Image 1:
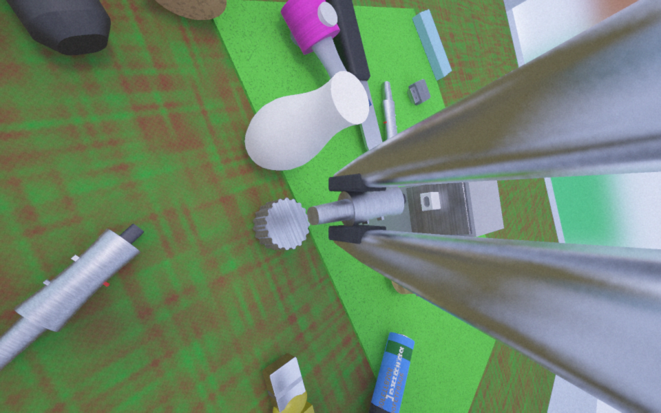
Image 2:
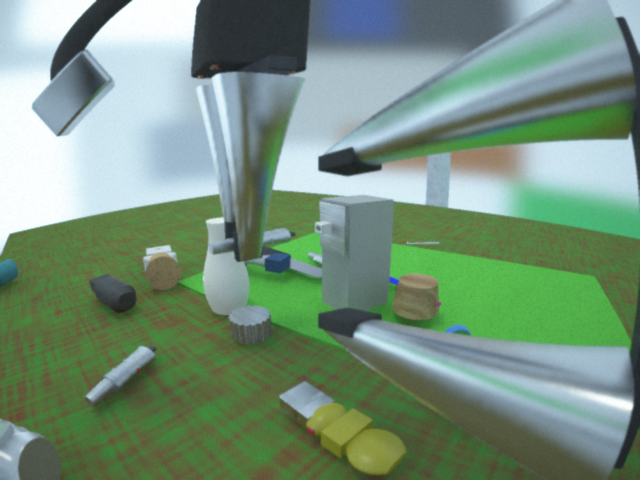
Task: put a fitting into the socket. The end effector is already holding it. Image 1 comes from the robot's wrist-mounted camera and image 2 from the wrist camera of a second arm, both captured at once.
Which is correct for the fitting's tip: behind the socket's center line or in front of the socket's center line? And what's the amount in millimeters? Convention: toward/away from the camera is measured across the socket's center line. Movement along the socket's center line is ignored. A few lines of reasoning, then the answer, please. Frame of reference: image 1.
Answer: Image 1: tip at x=403, y=198, socket at x=426, y=201
Image 2: tip at x=293, y=233, socket at x=318, y=228
Let g be the gap along the axis, d the offset away from image 1's camera, and s the offset downward in image 1
s ≈ -2.4 mm
In image 1 it looks 10.5 mm out along the axis: 0.5 g + 0.87 d + 0.01 s = 10.5
In image 2 it looks 16.8 mm out along the axis: 0.84 g + 0.18 d - 0.51 s = 16.8
Solving: g = 18.2 mm, d = 1.6 mm
=> Behind, 1.6 mm
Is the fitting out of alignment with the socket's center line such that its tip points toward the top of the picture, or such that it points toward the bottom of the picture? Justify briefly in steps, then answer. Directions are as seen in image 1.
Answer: Tip at x=403, y=198
50 mm back along its center line: x=326, y=213
If it were straight, that would be at x=325, y=203
The difference has a component of 9.9 px toward the bottom of the picture
At about 2.71 px/mm, that's 9.9 / 2.71 = 3.7 mm
Its back end leans asin(3.7 / 50) = 4° that way, so its tip points toward the top of the picture
=> Up
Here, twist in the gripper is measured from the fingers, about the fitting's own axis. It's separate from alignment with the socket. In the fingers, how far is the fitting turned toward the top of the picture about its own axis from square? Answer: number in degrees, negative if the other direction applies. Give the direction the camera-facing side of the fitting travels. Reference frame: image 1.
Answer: +7
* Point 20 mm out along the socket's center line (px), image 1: x=404, y=203
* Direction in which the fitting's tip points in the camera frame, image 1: [0.74, -0.13, 0.66]
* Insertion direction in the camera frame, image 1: [0.75, -0.05, 0.66]
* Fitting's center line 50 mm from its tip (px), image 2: x=221, y=247
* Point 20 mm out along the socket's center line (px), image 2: x=292, y=232
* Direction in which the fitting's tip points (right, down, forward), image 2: [0.78, -0.16, 0.60]
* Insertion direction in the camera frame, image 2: [0.83, -0.15, 0.54]
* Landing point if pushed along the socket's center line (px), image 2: x=316, y=229
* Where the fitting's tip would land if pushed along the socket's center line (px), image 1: x=423, y=197
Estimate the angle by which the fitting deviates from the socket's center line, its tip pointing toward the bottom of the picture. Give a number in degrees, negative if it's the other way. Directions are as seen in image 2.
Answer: -1
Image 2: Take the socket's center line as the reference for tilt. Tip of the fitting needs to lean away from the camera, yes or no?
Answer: No
